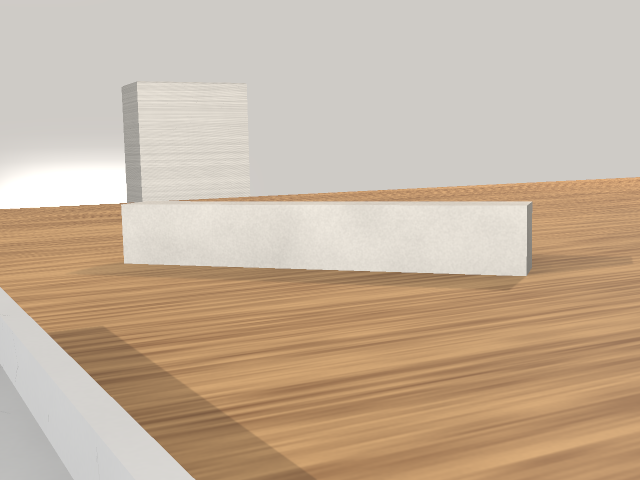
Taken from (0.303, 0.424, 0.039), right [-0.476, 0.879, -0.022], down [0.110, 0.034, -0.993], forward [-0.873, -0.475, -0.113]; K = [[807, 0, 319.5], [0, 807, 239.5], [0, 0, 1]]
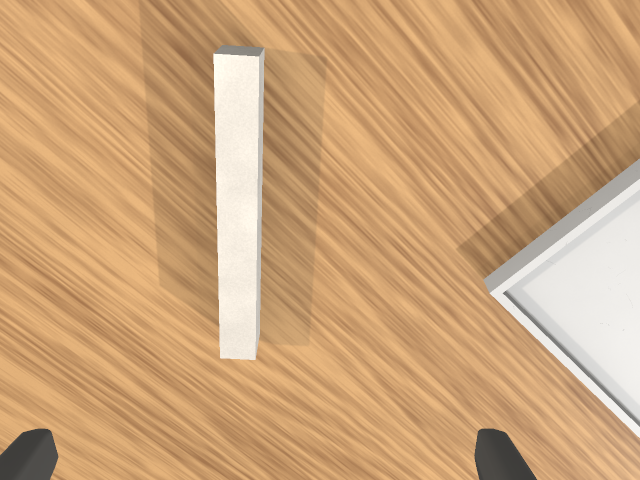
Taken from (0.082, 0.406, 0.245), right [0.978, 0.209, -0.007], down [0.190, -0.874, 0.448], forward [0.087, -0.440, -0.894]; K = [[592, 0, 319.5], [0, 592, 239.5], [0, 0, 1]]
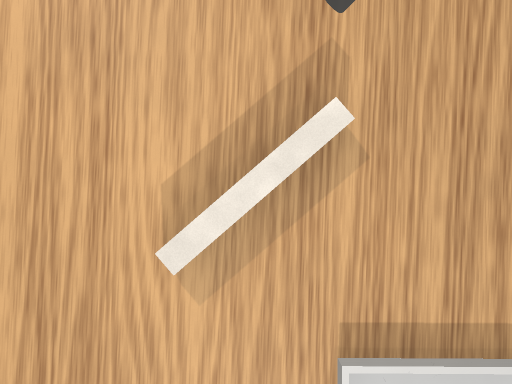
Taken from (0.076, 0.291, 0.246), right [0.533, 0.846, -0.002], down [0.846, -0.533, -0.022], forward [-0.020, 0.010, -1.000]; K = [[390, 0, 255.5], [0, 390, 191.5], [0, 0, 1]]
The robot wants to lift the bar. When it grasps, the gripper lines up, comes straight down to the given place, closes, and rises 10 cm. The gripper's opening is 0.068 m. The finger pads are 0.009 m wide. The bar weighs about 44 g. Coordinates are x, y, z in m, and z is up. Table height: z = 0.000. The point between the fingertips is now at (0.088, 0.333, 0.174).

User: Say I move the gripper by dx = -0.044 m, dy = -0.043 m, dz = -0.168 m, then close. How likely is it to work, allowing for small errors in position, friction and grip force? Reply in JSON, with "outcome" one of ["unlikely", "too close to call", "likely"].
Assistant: {"outcome": "too close to call"}

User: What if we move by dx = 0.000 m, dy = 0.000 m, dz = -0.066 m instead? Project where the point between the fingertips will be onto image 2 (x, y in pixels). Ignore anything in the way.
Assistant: (287, 252)

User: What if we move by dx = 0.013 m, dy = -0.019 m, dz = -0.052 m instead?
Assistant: (322, 351)
